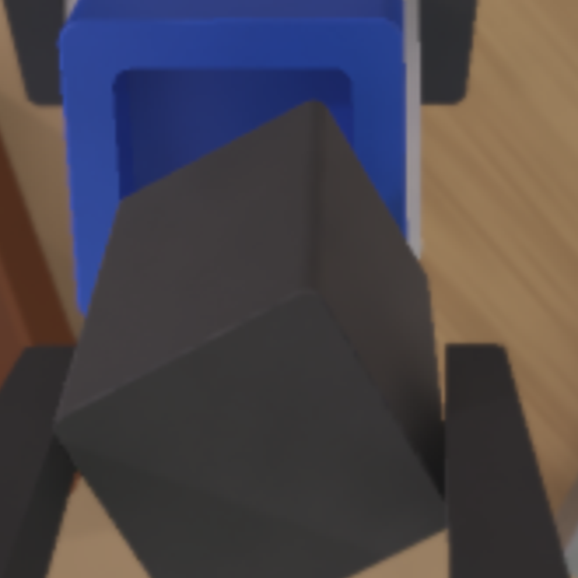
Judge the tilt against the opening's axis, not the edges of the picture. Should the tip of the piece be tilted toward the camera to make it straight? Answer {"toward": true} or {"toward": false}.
{"toward": true}
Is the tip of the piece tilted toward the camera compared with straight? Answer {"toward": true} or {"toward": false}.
{"toward": false}
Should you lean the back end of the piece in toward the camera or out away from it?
away
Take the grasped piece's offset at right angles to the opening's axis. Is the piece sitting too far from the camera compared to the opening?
Yes
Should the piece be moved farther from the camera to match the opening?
No
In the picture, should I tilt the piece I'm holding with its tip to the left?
No
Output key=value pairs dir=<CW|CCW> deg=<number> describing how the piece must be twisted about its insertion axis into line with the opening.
dir=CW deg=28
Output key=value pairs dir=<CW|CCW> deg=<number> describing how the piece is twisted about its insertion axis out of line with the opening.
dir=CCW deg=28
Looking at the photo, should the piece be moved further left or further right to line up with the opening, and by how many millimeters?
Further left, 5.0 mm
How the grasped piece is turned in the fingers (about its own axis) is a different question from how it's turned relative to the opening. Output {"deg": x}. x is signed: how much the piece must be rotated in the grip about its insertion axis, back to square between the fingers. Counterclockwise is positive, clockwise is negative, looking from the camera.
{"deg": -28}
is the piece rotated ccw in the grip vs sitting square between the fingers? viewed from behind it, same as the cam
yes
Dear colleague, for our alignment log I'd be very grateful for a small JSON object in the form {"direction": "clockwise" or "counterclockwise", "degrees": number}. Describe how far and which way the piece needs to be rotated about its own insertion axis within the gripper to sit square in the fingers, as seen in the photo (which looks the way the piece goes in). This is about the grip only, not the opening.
{"direction": "clockwise", "degrees": 28}
